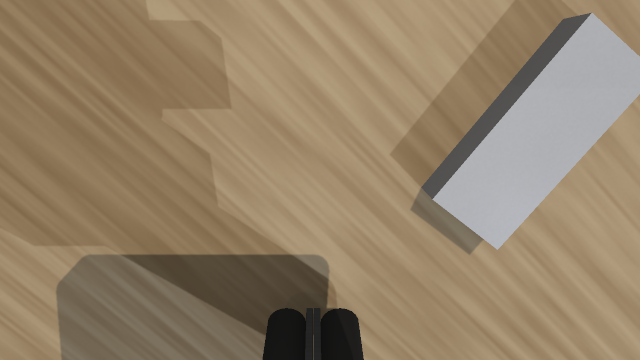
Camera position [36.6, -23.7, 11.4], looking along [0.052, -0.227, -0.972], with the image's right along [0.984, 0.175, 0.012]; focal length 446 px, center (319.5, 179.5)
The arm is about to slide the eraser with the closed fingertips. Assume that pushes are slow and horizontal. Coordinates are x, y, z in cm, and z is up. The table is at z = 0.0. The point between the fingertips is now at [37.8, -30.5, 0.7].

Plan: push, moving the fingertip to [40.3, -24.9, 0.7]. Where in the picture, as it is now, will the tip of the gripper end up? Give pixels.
[454, 149]

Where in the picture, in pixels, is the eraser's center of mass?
[530, 135]

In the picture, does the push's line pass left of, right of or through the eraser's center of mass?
Left of it

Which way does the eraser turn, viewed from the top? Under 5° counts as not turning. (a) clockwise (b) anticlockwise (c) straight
a
